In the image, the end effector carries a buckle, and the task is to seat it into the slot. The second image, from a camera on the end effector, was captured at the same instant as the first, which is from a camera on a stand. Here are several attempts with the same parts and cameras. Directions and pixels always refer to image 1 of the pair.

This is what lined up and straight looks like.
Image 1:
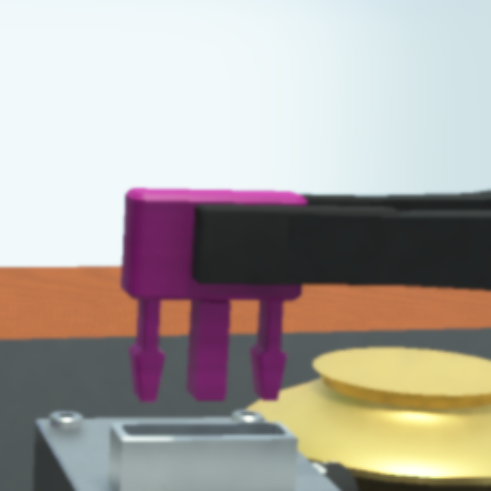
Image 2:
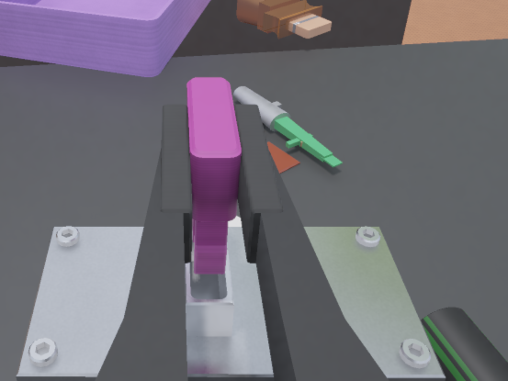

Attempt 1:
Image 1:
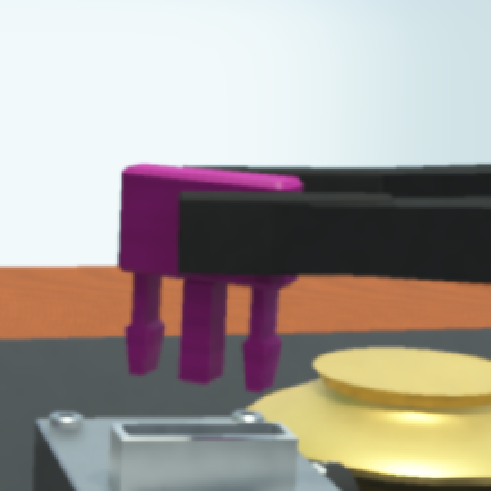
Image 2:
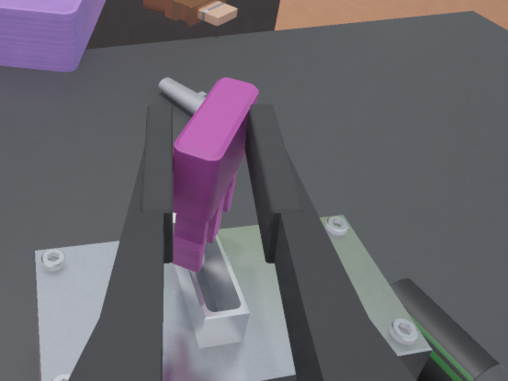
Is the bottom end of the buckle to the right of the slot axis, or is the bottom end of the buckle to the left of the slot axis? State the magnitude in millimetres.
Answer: 1.1 mm left

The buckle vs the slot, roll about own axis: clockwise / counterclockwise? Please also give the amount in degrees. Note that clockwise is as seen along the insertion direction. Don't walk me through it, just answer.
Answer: 36° clockwise

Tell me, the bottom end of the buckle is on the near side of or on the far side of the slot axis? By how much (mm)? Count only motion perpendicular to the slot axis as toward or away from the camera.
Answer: 2.8 mm to the near side

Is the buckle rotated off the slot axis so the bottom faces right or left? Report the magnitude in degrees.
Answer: 0°

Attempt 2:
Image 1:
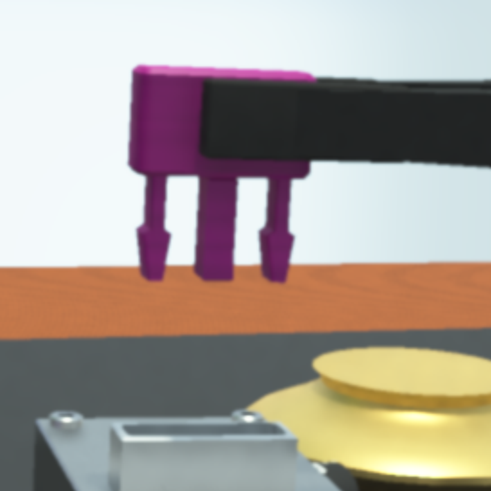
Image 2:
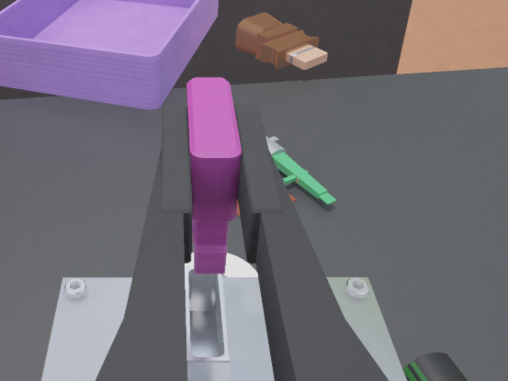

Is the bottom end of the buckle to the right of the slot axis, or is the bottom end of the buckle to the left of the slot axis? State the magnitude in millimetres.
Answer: 0.2 mm right

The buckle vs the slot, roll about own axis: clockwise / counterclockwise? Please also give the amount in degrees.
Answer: 0°

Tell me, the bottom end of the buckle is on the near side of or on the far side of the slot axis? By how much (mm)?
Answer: 0.2 mm to the near side

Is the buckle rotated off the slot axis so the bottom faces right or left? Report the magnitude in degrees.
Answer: 0°

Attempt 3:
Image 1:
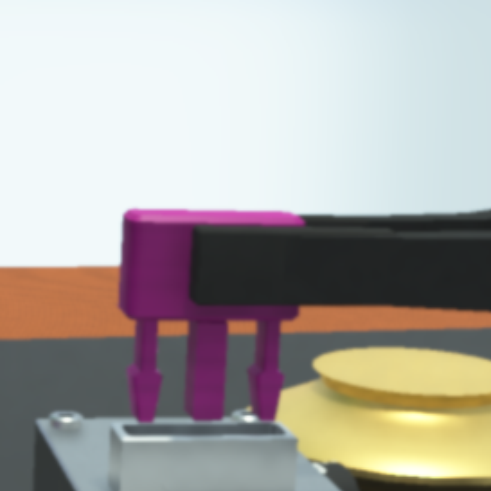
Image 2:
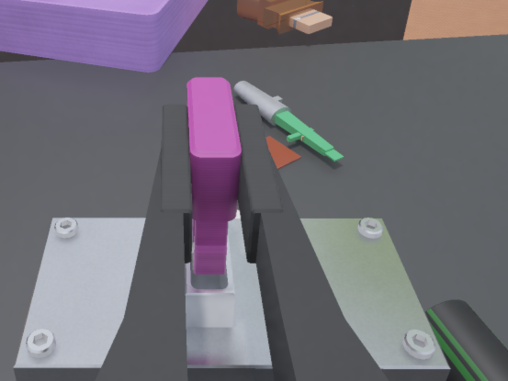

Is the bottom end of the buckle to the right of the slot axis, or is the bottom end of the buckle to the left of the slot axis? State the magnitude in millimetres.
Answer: 0.3 mm left

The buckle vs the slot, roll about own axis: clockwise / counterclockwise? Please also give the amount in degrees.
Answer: 0°

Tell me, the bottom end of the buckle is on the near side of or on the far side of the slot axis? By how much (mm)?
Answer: 0.1 mm to the near side

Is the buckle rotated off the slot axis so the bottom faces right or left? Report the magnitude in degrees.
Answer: 0°

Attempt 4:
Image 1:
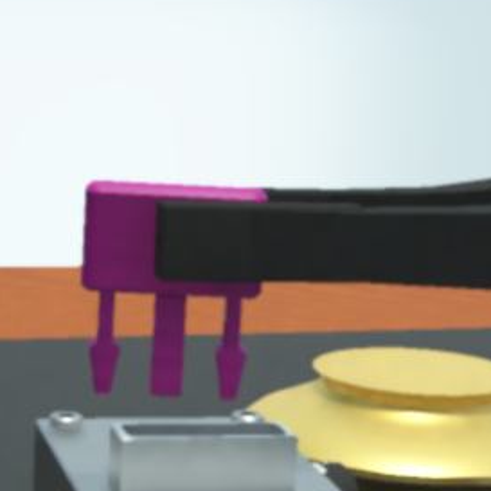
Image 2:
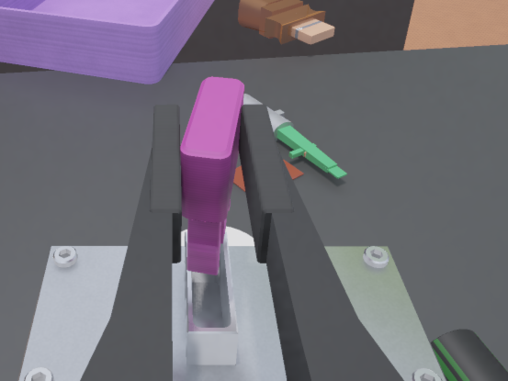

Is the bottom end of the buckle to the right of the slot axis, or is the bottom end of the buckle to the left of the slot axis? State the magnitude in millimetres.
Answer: 7.4 mm left

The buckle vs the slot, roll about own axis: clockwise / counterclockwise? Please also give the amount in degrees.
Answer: 12° clockwise

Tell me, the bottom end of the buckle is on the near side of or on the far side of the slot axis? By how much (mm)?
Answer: 1.3 mm to the near side

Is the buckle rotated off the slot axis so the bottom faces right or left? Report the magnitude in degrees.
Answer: 0°

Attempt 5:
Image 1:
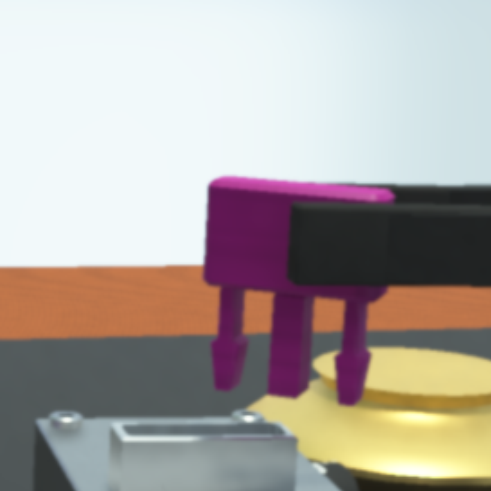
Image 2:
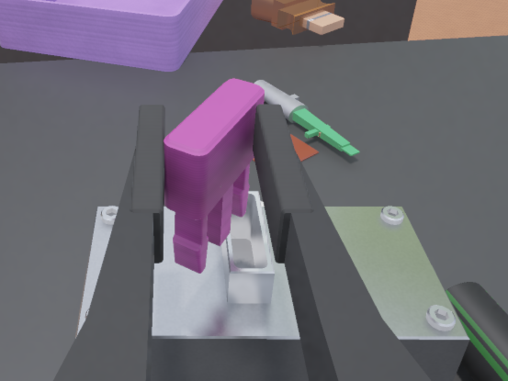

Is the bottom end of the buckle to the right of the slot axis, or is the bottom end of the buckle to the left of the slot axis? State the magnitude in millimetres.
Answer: 14.9 mm right

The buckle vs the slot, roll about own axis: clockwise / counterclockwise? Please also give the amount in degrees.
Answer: 31° clockwise

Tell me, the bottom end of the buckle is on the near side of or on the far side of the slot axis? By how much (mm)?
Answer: 6.8 mm to the near side

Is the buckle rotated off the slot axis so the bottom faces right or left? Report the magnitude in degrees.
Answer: 0°
